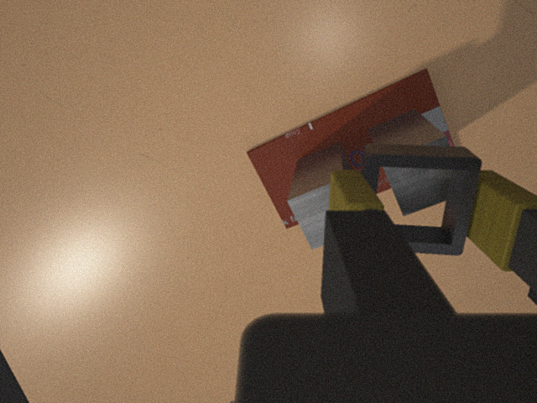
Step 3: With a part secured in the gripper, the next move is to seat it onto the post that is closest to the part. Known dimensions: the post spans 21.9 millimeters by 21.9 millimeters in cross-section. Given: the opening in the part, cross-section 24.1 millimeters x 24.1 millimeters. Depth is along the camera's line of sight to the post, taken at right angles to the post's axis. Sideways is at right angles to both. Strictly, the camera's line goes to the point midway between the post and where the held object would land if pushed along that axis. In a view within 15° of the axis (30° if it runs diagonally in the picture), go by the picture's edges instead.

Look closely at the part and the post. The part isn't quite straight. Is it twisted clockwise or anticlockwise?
clockwise

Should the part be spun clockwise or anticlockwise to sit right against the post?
anticlockwise

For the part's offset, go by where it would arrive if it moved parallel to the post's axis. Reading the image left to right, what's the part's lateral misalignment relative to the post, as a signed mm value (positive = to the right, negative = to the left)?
-6.2 mm
